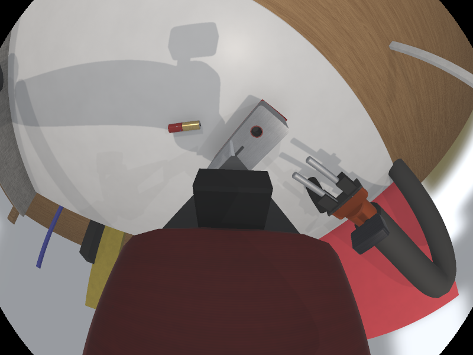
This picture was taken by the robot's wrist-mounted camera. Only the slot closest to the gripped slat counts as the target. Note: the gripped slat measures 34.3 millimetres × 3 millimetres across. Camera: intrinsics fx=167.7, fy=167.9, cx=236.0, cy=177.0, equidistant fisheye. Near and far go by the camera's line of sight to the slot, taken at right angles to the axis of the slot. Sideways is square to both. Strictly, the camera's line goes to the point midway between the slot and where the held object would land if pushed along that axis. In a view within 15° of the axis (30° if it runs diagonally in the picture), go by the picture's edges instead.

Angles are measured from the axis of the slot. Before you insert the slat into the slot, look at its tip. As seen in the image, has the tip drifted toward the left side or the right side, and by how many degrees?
The left side, 10.7 degrees
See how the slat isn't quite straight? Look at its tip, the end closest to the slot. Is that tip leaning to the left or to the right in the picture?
Left
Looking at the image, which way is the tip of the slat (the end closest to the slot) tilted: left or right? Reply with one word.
left
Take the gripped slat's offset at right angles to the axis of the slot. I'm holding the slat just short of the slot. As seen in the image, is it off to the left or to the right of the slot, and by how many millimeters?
To the left, 7 mm
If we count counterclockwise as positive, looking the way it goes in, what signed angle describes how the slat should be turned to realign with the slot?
-35.4°
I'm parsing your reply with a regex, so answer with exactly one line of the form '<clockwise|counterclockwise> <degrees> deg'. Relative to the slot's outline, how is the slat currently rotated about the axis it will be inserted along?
counterclockwise 35.4 deg
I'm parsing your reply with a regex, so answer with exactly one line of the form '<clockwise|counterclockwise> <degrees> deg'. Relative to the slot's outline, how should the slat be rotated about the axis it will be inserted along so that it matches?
clockwise 35.4 deg
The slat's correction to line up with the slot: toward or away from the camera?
Away
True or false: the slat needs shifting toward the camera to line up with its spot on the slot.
False
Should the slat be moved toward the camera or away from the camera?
away from the camera
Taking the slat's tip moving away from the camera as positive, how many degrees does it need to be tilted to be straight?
-10.7°
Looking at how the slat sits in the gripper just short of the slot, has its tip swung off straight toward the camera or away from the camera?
Its tip has swung 10.7° away from the camera.
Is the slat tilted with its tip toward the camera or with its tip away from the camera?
It's tilted 10.7° with its tip away from the camera.
